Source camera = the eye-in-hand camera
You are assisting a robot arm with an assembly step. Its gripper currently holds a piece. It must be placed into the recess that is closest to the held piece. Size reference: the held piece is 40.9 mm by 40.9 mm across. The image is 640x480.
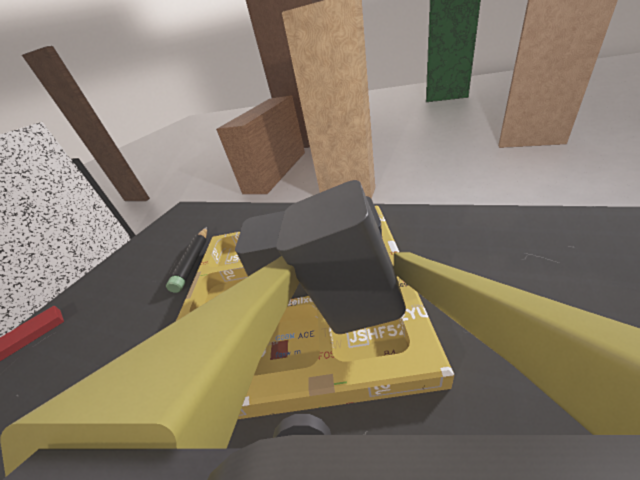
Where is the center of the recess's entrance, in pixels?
(365, 323)
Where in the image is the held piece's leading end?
(364, 297)
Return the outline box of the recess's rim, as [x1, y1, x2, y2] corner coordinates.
[326, 289, 414, 363]
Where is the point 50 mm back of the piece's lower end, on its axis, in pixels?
(328, 228)
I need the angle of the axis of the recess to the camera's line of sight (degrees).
35°
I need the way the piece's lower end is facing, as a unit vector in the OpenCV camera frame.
[0.41, 0.75, 0.52]
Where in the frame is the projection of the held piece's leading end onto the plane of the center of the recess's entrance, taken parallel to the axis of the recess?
(367, 319)
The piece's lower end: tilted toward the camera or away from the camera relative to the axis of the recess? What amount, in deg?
toward, 2°
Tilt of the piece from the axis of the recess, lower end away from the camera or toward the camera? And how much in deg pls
toward, 2°
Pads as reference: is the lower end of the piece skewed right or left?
right
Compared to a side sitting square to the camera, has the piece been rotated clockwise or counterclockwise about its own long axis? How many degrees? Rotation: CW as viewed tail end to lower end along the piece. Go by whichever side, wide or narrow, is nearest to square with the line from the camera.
clockwise, 14°
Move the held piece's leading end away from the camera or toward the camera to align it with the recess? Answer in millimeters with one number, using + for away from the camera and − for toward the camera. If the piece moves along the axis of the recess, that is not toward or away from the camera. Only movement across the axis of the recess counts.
-2.6
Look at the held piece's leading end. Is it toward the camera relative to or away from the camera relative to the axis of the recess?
away
